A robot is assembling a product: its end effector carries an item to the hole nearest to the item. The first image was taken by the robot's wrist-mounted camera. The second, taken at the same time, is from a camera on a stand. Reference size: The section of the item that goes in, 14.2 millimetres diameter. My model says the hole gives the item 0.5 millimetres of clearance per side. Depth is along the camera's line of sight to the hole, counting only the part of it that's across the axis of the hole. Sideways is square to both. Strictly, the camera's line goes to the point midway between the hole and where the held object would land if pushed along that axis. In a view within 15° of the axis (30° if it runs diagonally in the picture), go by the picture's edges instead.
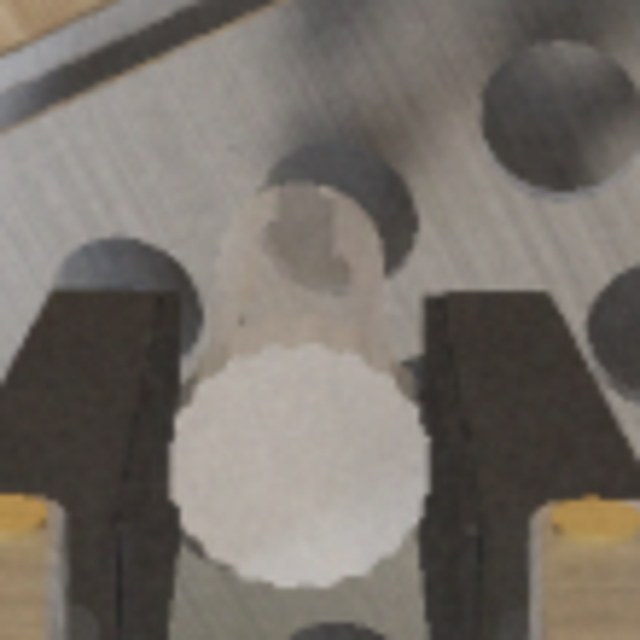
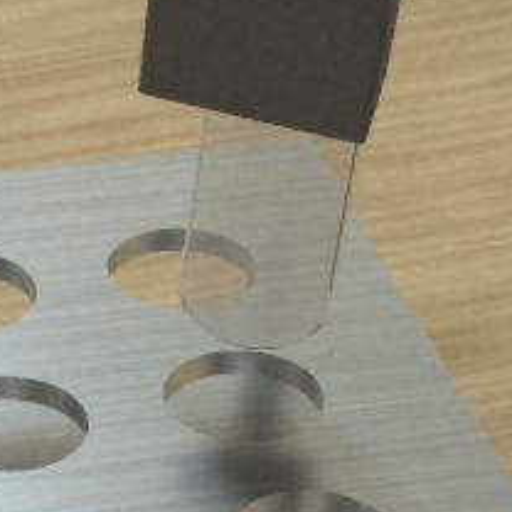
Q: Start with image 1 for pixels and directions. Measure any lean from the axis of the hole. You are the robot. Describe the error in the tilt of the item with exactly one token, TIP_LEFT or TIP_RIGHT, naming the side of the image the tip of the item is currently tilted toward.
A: TIP_LEFT

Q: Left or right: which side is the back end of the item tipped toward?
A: Right

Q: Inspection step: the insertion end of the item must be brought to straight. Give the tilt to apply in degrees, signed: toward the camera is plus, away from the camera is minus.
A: 9°

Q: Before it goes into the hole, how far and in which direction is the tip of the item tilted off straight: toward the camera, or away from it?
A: 9° away from the camera

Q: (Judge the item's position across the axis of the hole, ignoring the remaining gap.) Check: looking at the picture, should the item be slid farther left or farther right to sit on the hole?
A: Farther right

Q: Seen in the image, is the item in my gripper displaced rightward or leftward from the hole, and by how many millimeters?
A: Leftward, 1.6 mm
